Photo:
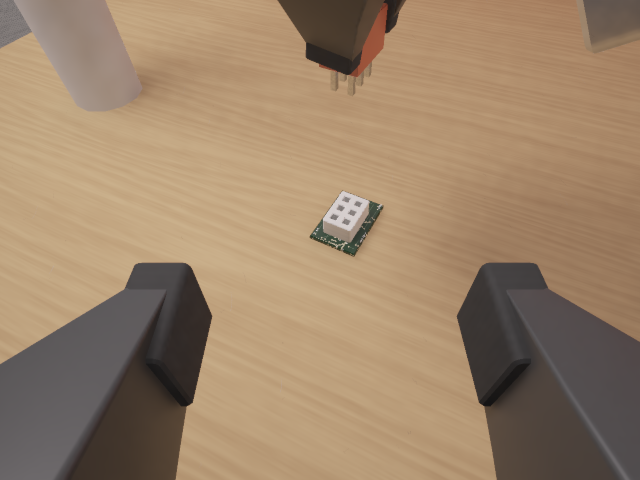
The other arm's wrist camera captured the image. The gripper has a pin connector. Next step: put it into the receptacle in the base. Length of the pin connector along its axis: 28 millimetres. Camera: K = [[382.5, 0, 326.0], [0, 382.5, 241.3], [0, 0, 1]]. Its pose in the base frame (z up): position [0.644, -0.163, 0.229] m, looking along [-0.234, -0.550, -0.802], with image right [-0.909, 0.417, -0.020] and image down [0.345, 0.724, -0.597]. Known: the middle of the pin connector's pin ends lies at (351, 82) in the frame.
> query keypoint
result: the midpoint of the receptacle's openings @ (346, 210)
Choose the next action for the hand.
It's lined up and straight, so push it straight in.

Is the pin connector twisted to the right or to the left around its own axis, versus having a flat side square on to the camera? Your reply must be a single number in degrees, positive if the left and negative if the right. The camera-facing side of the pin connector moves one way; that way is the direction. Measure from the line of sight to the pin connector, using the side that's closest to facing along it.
25.2

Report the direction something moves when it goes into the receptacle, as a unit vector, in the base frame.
[0.00, 0.00, -1.00]

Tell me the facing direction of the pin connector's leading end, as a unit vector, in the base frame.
[0.00, 0.00, -1.00]

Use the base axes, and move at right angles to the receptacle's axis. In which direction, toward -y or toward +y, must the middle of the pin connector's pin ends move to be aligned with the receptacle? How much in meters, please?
+y, 0.0003 m

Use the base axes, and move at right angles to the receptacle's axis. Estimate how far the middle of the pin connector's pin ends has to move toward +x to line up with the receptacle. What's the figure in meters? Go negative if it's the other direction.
0.0005

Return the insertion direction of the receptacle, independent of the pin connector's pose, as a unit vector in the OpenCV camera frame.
[0.02, 0.60, 0.80]

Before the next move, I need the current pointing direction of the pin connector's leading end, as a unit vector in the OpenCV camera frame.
[0.02, 0.59, 0.80]

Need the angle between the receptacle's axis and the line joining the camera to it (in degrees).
41.4°

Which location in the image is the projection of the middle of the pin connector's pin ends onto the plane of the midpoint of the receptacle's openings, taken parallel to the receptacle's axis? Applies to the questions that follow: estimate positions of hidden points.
(346, 209)
